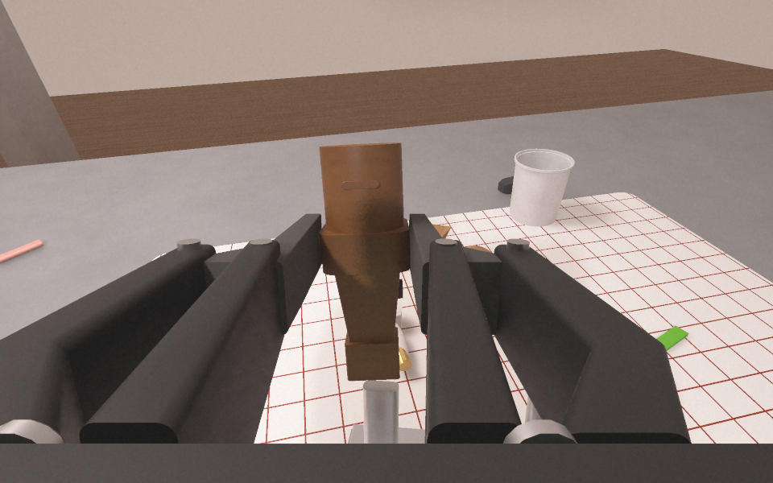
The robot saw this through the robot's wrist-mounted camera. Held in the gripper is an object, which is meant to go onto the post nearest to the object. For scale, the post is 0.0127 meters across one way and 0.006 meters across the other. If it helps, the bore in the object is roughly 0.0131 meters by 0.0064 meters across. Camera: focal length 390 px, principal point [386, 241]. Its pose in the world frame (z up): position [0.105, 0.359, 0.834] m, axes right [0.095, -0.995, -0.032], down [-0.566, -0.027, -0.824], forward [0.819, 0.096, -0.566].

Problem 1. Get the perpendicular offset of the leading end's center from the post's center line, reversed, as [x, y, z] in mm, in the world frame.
[-0.1, -2.3, 0.0]
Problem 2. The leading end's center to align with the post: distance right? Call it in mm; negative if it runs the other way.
2.3
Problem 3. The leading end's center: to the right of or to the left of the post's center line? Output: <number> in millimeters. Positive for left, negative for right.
2.3
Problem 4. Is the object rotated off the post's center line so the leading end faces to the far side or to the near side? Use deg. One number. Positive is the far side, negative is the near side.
-0.3
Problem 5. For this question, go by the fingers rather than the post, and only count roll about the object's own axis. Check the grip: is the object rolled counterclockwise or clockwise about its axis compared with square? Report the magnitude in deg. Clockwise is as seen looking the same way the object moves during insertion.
0.0 degrees
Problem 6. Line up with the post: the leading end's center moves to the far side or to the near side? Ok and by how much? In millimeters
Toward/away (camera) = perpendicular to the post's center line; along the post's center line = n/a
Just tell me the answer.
near side, 0.4 mm
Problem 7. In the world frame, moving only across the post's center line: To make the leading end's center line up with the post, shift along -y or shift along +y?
-y
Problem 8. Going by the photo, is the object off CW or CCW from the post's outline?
It's off 5.7° CCW.
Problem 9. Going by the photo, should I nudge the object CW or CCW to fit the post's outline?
Nudge it 5.7° CW.
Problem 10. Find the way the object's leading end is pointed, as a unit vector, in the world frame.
[-0.32, -0.05, -0.95]
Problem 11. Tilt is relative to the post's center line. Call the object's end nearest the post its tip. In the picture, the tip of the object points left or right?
right
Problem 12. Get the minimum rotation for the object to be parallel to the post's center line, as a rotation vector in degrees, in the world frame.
[2, 0, -1]
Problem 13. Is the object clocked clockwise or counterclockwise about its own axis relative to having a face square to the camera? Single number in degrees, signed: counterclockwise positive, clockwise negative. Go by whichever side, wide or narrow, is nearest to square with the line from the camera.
-3.8
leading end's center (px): [374, 371]
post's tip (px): [380, 386]
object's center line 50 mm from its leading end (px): [365, 232]
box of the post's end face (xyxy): [362, 380, 398, 392]
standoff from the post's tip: 5.9 mm
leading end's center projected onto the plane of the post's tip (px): [374, 385]
